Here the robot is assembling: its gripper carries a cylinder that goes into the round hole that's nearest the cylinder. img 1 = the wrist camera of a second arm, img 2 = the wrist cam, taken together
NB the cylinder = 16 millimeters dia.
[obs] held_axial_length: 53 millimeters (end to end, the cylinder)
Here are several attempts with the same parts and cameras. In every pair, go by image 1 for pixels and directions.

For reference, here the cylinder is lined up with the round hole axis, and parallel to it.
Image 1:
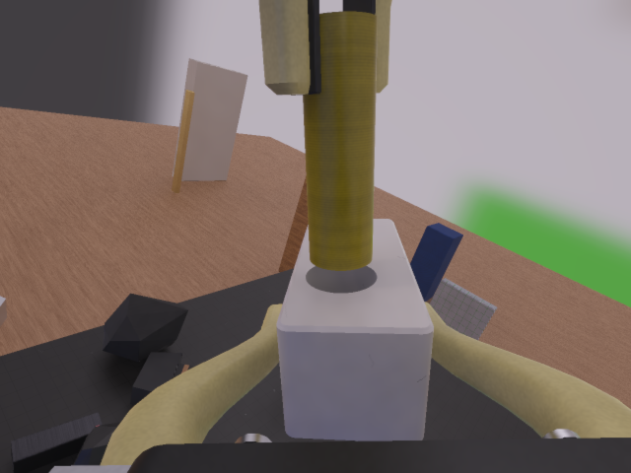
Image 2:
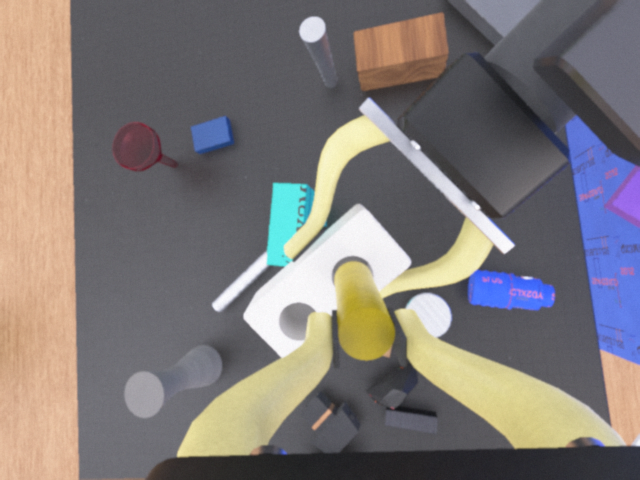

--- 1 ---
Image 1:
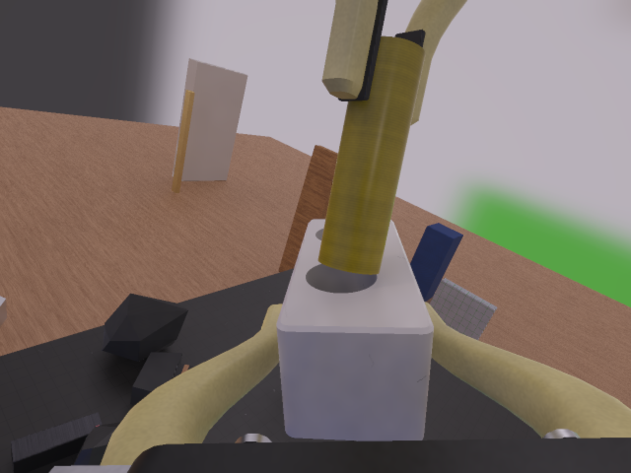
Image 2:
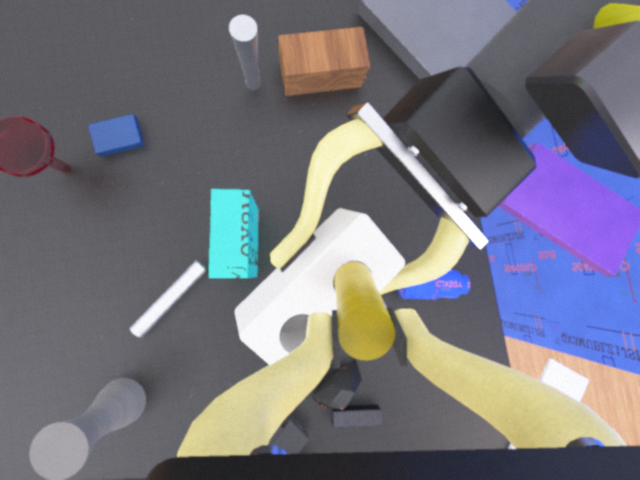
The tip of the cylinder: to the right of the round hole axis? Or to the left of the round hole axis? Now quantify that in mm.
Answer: Right, 1.9 mm
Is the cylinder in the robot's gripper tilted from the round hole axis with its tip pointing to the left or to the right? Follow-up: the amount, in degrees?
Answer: Left, 11°
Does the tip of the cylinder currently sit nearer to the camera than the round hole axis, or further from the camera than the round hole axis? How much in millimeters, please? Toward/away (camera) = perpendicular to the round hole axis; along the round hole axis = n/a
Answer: Nearer, 0.2 mm

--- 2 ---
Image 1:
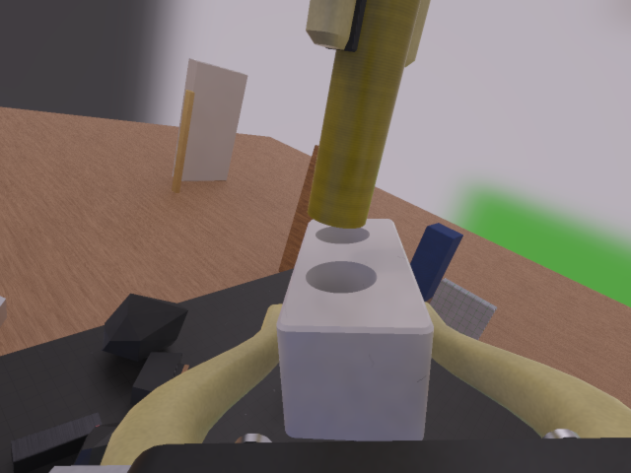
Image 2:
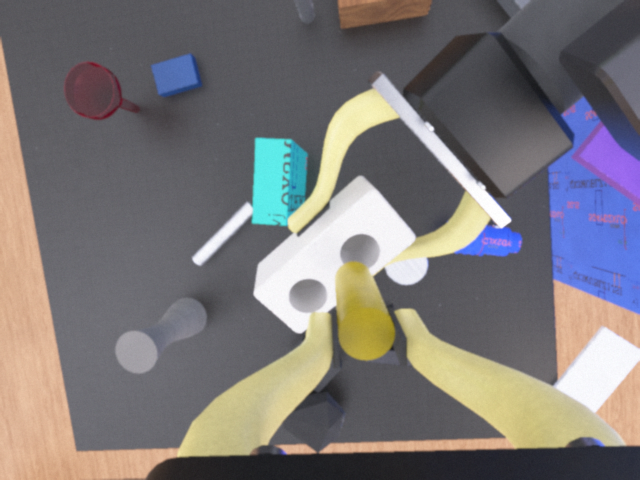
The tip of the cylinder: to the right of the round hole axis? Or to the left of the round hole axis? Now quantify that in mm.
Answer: Left, 1.0 mm
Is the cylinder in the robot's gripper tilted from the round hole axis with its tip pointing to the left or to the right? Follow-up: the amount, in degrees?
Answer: Left, 12°
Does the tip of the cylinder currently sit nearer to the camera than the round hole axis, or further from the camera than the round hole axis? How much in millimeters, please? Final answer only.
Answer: Further, 8.2 mm

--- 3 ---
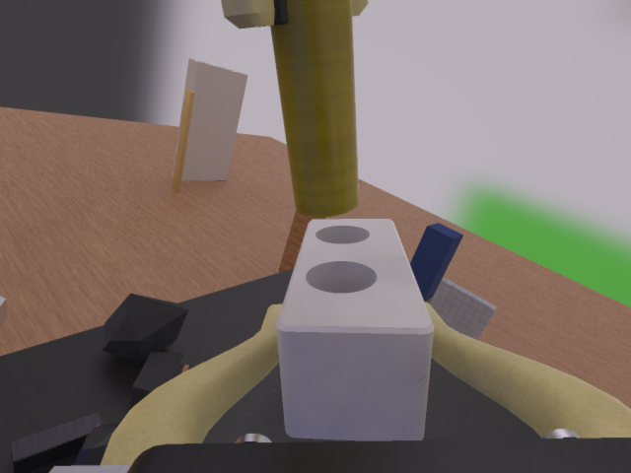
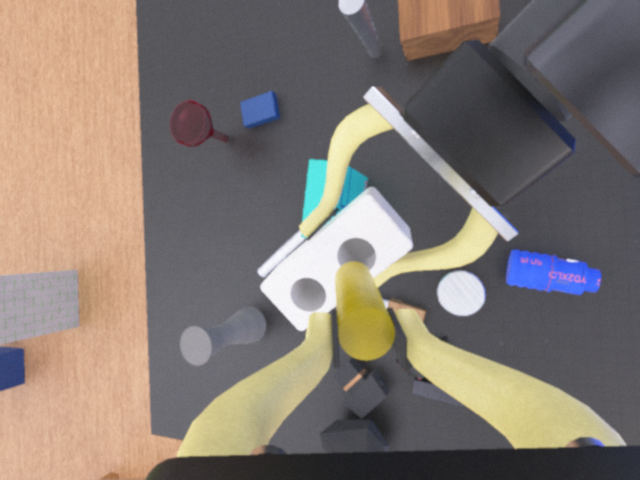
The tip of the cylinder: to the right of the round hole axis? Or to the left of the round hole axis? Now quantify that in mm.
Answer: Left, 3.3 mm
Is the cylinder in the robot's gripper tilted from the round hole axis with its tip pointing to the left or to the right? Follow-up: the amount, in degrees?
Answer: Right, 3°
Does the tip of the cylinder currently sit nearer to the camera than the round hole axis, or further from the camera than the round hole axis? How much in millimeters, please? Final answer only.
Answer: Further, 2.4 mm

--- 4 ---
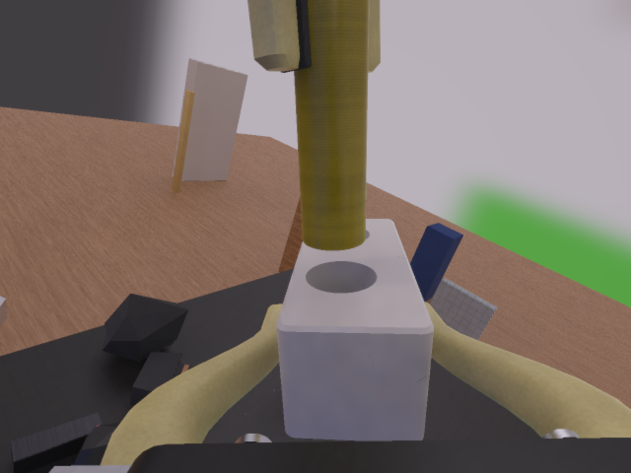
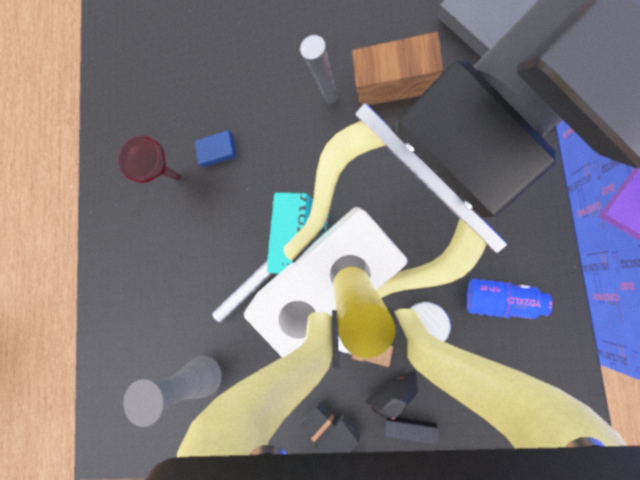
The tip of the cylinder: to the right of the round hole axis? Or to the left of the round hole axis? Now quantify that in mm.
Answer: Left, 1.7 mm
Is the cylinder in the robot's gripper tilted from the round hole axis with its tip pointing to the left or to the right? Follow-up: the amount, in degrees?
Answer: 0°
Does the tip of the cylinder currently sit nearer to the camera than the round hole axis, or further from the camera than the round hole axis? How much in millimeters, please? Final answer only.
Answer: Further, 1.5 mm

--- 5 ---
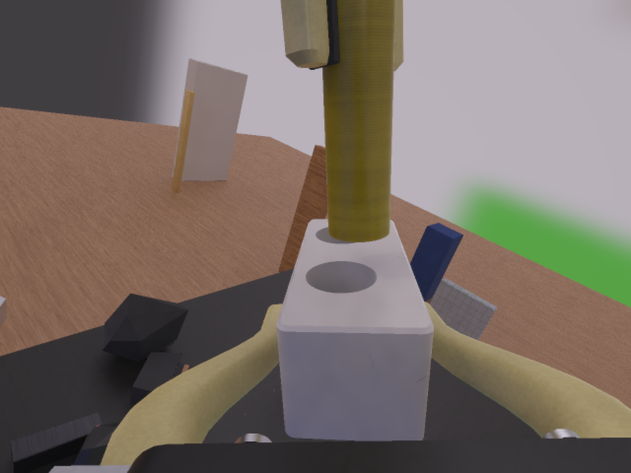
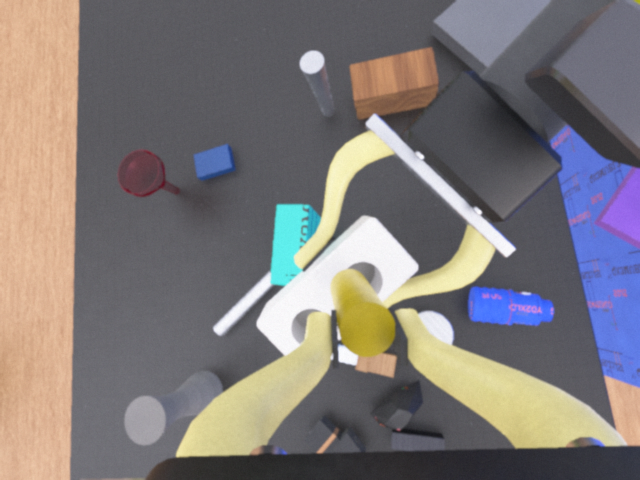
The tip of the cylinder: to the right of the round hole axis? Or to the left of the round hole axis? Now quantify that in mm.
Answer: Right, 4.6 mm
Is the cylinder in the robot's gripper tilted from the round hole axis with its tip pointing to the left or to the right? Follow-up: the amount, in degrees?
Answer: Right, 1°
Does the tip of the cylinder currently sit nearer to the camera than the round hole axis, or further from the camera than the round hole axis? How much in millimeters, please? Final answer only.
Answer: Further, 5.4 mm
